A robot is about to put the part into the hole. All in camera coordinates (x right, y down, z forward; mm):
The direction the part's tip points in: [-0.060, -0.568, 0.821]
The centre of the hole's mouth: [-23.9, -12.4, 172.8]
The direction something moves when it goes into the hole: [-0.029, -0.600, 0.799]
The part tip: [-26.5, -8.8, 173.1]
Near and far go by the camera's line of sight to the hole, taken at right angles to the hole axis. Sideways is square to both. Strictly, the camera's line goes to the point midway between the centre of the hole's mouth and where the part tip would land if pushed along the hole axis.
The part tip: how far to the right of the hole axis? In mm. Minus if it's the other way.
-2.0

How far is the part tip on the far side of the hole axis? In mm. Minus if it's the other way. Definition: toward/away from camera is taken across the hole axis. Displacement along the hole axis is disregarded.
+3.6

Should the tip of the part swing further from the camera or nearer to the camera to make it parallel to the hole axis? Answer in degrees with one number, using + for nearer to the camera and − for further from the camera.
+3

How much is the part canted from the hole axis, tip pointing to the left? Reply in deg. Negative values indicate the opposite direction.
+1
